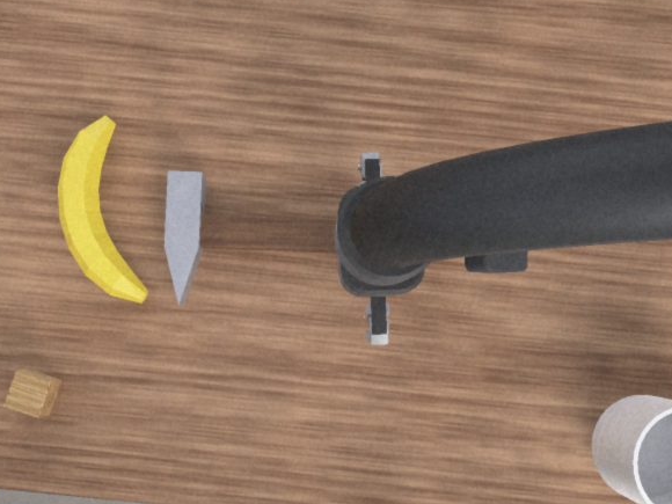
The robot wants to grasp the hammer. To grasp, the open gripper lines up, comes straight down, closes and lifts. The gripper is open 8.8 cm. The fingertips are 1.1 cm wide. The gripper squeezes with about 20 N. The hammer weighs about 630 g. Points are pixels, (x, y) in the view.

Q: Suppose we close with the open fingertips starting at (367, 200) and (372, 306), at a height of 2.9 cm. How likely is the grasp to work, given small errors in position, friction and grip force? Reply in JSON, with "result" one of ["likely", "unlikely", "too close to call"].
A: {"result": "unlikely"}
